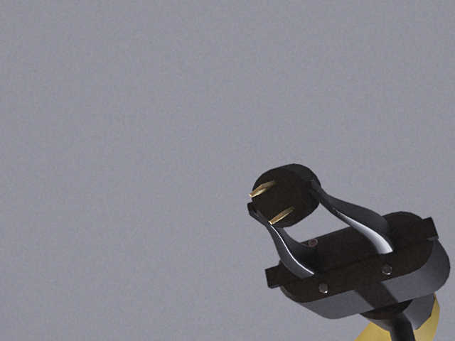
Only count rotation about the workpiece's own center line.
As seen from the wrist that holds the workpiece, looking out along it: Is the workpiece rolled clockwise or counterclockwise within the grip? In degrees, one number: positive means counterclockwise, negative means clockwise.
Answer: -17.0

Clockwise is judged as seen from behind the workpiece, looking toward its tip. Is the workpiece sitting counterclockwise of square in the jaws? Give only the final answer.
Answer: no

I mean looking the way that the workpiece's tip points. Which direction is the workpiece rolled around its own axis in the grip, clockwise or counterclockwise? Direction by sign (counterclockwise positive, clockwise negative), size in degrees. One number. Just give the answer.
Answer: -17.0
